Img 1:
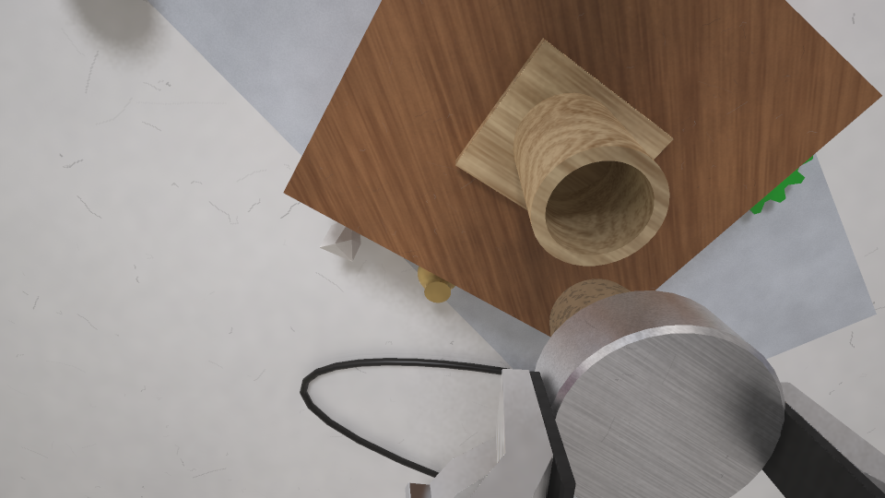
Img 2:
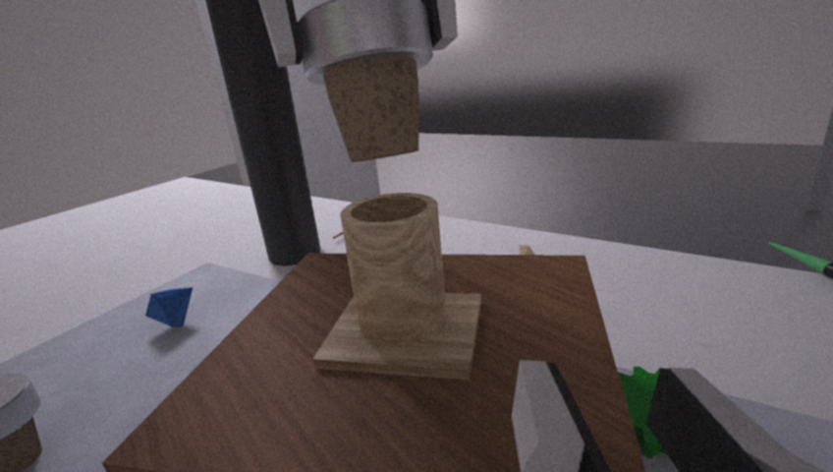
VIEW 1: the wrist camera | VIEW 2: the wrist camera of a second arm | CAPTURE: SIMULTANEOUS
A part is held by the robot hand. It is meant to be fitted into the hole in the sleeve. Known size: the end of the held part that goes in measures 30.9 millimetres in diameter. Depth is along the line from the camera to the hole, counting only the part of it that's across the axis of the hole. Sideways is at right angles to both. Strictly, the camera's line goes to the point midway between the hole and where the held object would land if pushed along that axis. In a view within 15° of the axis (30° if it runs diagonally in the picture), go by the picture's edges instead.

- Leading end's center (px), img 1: [593, 319]
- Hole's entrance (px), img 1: [599, 210]
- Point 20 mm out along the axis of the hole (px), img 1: [618, 247]
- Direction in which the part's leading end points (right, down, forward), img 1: [0.01, -0.32, 0.95]
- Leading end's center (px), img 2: [385, 156]
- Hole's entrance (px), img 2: [388, 208]
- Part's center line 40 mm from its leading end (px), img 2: [363, 35]
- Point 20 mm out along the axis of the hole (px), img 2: [382, 160]
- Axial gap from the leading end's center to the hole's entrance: 25.7 mm
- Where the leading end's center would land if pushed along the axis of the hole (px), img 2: [393, 225]
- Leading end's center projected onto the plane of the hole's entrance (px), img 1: [573, 265]
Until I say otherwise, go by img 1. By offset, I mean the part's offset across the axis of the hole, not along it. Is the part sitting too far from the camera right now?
Yes
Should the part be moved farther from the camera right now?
No
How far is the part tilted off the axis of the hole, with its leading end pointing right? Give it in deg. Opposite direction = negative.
-8
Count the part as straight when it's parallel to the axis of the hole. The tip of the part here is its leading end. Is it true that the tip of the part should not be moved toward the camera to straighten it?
No
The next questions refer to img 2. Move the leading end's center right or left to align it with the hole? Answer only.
Left
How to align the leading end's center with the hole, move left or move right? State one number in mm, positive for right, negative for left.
-1.0
